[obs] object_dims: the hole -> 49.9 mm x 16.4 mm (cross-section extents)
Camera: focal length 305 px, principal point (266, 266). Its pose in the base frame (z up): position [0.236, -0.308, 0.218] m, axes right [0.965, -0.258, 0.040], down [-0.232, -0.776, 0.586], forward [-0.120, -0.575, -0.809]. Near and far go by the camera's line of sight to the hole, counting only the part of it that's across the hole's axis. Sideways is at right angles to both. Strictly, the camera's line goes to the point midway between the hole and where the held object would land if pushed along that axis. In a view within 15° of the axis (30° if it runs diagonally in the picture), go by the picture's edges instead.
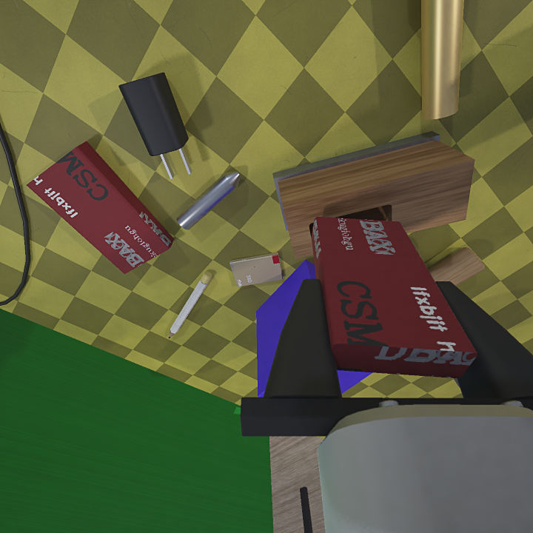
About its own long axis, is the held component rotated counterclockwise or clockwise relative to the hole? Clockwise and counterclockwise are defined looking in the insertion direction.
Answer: clockwise

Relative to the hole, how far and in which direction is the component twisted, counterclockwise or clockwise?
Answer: It's twisted 17° clockwise.

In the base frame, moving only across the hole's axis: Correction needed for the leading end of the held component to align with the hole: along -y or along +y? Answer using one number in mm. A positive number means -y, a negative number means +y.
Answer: 2.5

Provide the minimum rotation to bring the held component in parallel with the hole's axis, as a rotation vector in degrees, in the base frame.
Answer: [-1, 6, 0]
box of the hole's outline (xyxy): [308, 203, 392, 245]
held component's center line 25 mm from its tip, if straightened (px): (368, 254)

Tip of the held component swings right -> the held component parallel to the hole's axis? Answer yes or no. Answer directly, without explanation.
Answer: no
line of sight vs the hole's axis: 33°
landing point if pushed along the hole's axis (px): (350, 222)
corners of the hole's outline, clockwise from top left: (308, 223), (391, 203), (392, 227), (312, 245)
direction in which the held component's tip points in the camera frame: [0.05, -0.62, 0.79]
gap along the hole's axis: 10.7 mm
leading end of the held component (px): (354, 230)

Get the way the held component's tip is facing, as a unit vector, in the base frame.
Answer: [0.10, 0.01, -1.00]
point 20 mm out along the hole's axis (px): (360, 242)
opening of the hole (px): (350, 225)
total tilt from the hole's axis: 6°
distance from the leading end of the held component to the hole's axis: 2.5 mm
